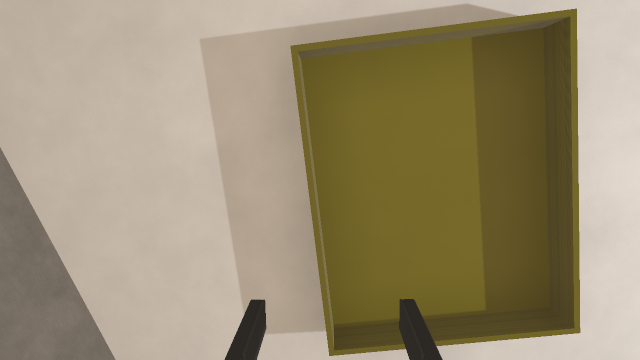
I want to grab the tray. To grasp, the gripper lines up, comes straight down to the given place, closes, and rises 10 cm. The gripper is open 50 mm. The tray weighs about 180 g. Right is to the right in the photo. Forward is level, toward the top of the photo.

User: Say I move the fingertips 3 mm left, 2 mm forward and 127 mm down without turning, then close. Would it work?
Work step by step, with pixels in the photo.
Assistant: Open fingertips: (292, 220) and (362, 219)
Their height above the table: 18 mm
Way in: clear.
The fingers overlap it by 14 mm from their tips.
Width at the pads: 4 mm
Once gripped, the pads press on it head-on.
Weight: about 180 g
Center of mass: (433, 190), 86 mm horizontally from the middle of where it's gripped
The pads can hold that.
Answer: Yes

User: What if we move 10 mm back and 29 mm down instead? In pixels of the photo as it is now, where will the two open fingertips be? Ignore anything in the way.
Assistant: (277, 302) and (386, 302)

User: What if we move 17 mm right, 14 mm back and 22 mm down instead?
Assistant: (314, 319) and (428, 319)
